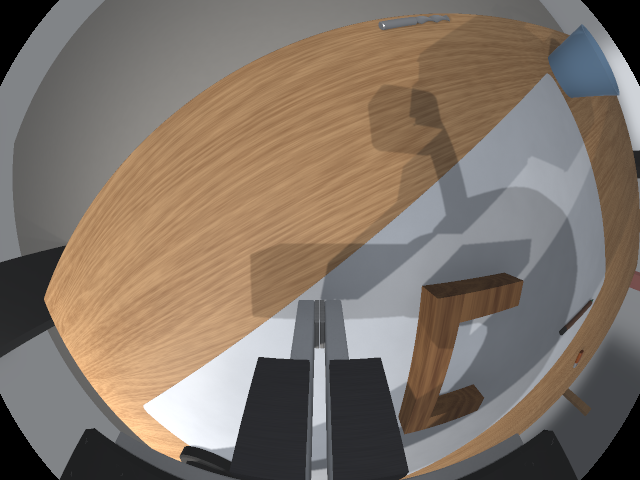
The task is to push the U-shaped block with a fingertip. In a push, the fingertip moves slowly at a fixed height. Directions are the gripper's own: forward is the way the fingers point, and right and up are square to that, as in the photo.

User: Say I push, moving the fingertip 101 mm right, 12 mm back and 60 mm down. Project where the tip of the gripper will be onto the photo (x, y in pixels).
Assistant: (451, 371)

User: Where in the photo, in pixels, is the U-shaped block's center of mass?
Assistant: (447, 367)

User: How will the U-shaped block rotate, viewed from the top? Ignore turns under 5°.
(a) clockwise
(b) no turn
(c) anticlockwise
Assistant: b

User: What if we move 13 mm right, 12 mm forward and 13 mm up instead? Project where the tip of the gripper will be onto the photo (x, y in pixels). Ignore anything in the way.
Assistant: (342, 282)

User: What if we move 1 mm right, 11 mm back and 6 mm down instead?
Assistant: (321, 334)
